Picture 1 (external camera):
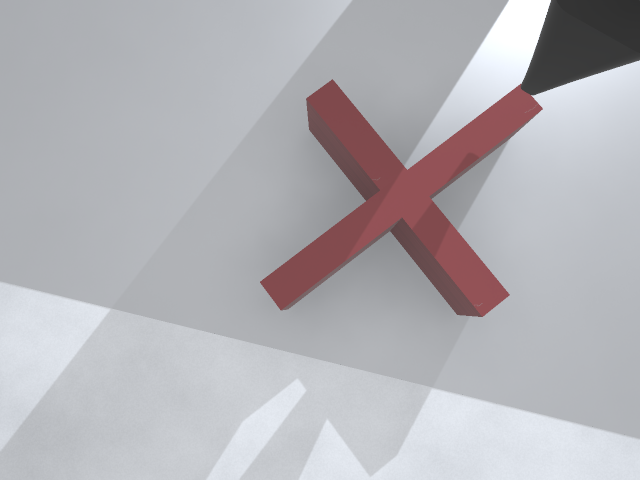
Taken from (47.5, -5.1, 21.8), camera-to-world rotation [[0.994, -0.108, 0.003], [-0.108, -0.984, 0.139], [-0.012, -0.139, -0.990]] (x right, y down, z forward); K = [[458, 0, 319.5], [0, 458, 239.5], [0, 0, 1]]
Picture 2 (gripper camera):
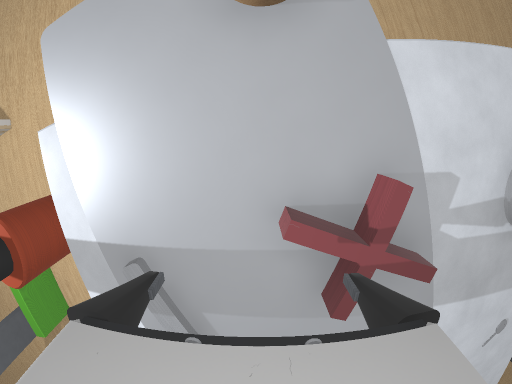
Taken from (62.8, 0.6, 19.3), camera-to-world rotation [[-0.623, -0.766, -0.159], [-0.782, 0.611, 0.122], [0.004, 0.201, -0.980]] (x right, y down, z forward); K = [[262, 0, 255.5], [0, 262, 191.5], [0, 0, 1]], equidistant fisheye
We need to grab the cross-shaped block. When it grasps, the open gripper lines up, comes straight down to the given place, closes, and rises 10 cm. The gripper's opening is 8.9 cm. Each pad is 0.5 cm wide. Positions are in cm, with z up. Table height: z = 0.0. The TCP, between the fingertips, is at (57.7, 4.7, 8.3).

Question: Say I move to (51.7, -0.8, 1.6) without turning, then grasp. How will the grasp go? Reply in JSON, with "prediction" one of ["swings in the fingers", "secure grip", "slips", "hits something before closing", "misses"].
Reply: {"prediction": "secure grip"}

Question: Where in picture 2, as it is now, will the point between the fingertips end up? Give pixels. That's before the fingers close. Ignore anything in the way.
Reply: (358, 245)

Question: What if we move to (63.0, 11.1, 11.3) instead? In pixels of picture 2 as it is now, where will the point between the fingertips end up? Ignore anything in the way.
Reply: (70, 296)

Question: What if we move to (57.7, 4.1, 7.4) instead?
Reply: (263, 265)

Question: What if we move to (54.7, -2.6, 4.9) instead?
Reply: (378, 214)

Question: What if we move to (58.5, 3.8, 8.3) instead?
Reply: (259, 258)

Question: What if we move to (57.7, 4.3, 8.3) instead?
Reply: (261, 275)

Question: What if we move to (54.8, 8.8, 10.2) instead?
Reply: (226, 373)

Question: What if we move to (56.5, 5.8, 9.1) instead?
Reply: (252, 315)
